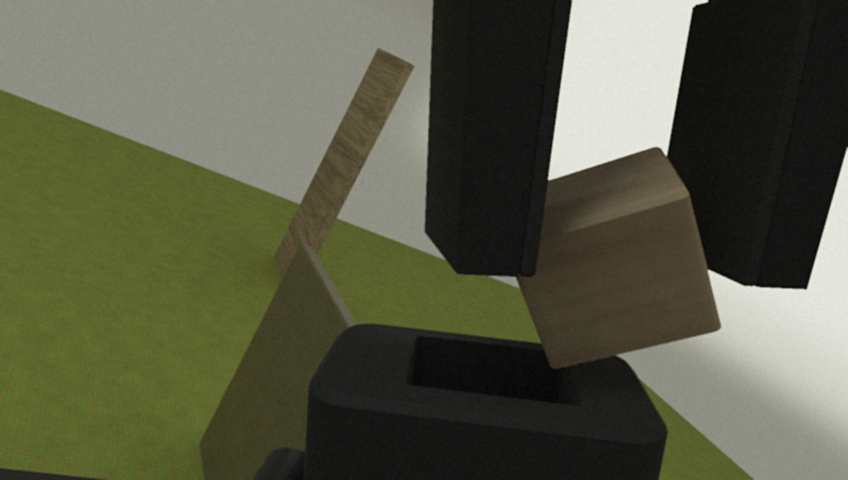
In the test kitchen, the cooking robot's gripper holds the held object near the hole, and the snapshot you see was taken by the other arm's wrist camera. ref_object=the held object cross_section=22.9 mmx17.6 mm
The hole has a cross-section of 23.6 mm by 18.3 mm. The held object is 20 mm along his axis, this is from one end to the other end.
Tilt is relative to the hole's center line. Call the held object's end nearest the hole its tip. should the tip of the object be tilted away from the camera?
no

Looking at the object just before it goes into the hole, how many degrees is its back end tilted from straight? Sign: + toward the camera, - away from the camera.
+20°

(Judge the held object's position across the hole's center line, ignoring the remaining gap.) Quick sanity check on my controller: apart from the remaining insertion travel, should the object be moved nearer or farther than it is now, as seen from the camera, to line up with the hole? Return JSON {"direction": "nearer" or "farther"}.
{"direction": "nearer"}

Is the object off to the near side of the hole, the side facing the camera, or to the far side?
far

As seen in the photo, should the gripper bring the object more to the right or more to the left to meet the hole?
It should bring it more to the left.

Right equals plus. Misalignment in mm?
17.6 mm

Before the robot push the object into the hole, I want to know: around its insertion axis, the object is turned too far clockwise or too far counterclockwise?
Too far clockwise

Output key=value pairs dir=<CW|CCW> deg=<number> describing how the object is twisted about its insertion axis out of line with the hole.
dir=CW deg=5

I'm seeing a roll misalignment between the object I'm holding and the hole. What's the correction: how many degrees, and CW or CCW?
5° CCW

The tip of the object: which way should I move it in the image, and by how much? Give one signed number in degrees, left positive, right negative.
23°

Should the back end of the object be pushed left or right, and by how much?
Right, 23°

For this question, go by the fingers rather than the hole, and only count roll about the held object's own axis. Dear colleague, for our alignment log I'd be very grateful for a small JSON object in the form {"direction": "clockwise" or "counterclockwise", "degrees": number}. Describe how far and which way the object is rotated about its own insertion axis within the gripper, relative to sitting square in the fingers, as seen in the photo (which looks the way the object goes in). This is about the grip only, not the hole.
{"direction": "clockwise", "degrees": 17}

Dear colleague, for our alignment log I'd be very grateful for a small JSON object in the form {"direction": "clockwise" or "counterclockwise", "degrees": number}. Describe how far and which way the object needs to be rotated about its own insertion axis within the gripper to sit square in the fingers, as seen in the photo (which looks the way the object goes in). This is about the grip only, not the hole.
{"direction": "counterclockwise", "degrees": 17}

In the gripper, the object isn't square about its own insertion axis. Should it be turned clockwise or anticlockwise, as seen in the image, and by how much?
anticlockwise, 17°
